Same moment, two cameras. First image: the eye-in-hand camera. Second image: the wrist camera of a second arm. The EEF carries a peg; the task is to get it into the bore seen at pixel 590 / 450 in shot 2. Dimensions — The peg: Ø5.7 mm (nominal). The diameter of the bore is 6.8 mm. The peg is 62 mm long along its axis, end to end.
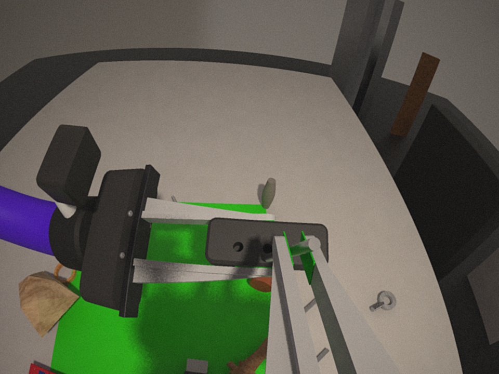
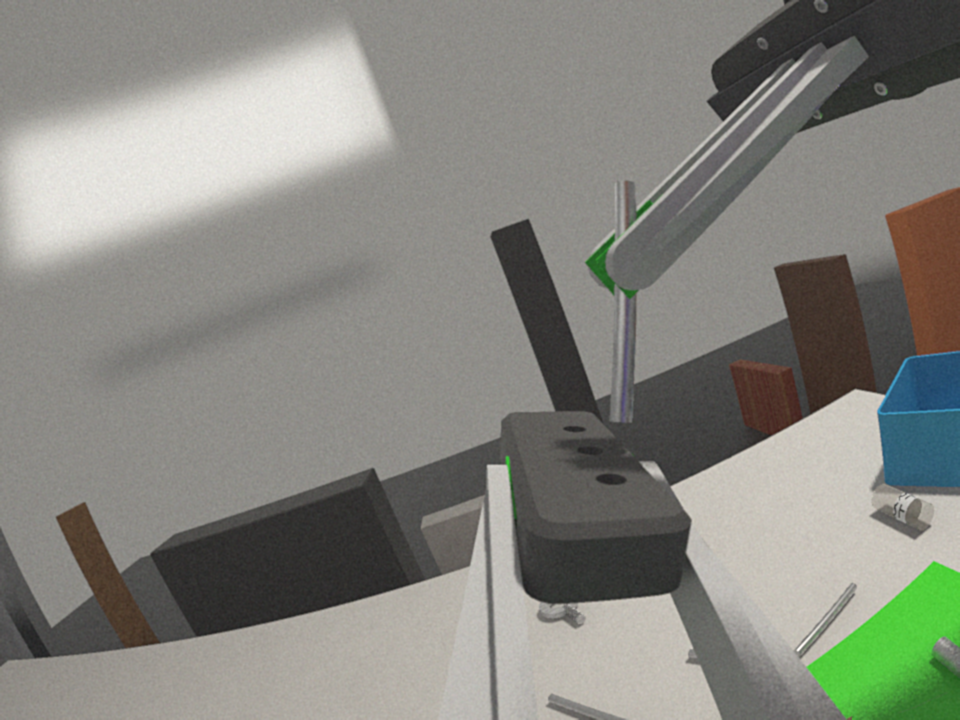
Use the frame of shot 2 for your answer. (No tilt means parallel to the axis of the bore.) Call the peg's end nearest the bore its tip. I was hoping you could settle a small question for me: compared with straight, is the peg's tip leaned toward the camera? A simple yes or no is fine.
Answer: Yes
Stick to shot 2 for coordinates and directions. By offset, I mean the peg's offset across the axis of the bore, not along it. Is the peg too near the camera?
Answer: No
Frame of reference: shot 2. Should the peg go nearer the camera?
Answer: Yes
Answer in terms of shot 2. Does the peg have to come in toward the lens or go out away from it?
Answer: in
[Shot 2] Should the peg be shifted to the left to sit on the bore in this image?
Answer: Yes
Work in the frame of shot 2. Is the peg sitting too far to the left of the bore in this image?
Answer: No
